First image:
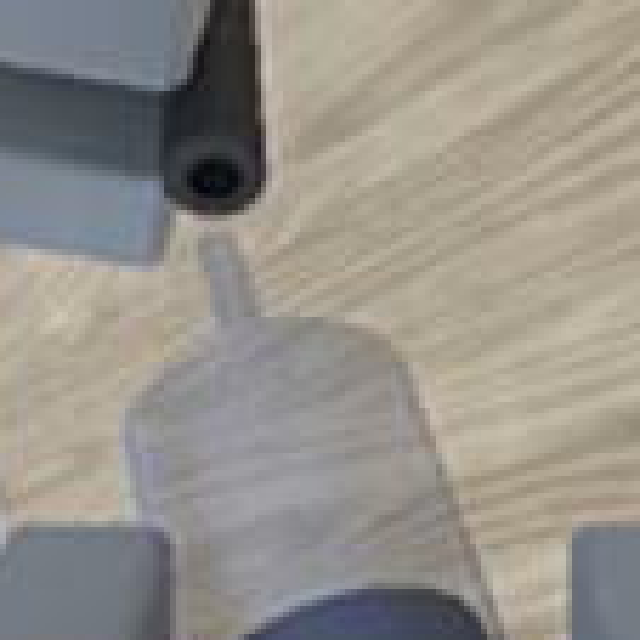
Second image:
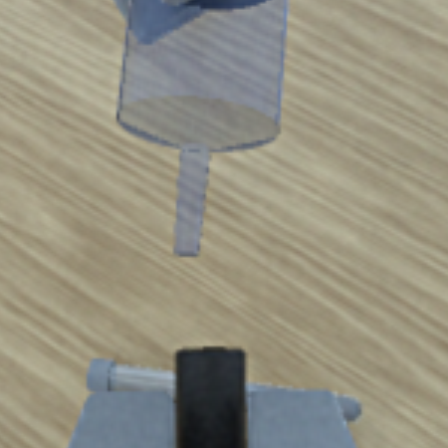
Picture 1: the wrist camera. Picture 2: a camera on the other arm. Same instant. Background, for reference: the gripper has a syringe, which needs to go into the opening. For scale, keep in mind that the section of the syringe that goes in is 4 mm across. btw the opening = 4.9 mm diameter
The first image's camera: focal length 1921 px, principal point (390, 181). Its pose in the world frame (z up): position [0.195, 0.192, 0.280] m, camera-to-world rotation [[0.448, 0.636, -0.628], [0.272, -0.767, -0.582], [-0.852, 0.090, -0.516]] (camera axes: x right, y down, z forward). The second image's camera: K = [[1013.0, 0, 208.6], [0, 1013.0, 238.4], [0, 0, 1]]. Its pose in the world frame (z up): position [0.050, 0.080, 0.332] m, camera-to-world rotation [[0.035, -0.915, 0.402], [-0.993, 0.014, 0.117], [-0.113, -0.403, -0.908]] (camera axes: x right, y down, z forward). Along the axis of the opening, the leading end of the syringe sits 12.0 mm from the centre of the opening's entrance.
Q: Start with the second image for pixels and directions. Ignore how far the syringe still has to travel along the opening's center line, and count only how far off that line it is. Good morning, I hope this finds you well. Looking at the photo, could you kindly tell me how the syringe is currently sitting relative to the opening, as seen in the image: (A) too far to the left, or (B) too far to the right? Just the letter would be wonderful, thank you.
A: A
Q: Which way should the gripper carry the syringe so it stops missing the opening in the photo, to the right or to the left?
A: It should carry it to the right.
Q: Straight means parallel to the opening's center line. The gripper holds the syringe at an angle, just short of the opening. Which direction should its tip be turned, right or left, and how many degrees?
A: Right, 5 degrees
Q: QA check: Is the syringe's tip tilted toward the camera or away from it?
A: The tip is tilted 11° toward the camera.
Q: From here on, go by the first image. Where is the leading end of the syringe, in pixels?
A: (217, 246)
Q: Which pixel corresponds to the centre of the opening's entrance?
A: (214, 179)
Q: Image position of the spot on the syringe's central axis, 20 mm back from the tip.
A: (277, 450)
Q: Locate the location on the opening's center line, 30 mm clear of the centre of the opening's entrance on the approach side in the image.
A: (224, 443)
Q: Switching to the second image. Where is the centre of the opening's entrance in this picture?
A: (210, 349)
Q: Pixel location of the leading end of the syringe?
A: (186, 254)
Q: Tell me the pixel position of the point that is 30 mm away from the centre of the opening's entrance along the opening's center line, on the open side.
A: (207, 111)
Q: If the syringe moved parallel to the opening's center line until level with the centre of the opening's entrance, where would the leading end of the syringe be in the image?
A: (187, 349)
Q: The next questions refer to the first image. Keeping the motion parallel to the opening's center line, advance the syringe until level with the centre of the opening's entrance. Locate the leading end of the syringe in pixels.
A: (214, 151)
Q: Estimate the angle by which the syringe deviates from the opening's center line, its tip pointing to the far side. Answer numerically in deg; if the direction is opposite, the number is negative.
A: -7
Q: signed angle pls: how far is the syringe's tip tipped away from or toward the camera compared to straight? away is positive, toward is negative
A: -7°
